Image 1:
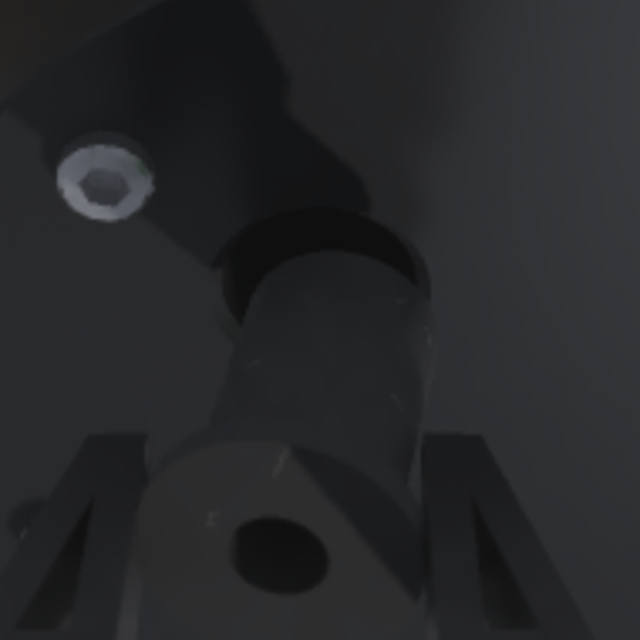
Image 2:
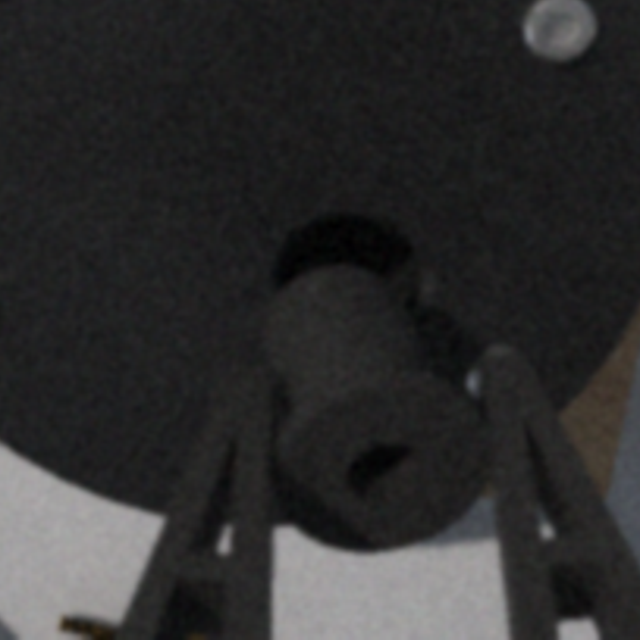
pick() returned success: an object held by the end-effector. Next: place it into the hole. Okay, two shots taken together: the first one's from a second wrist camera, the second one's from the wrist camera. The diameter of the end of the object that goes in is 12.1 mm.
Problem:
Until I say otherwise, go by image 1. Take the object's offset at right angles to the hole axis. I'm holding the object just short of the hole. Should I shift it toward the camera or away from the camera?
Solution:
I should shift it away from the camera.

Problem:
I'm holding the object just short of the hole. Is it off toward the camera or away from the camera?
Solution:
It's off toward the camera.

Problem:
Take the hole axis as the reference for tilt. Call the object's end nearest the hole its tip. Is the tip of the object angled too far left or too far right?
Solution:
Too far right

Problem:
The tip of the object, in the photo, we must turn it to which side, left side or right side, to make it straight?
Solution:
left

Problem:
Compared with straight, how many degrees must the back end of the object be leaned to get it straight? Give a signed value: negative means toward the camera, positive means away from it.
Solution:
+6°

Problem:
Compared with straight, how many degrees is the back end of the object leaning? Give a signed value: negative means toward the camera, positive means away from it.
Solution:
-6°
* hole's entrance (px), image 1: (319, 292)
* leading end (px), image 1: (342, 332)
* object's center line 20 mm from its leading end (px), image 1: (282, 542)
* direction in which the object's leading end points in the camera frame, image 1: [0.17, -0.64, 0.75]
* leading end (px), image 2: (334, 325)
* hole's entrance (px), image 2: (351, 285)
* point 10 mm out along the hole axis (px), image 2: (352, 336)
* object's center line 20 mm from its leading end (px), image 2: (382, 463)
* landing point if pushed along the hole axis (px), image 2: (334, 298)
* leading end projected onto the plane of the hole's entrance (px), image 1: (342, 277)
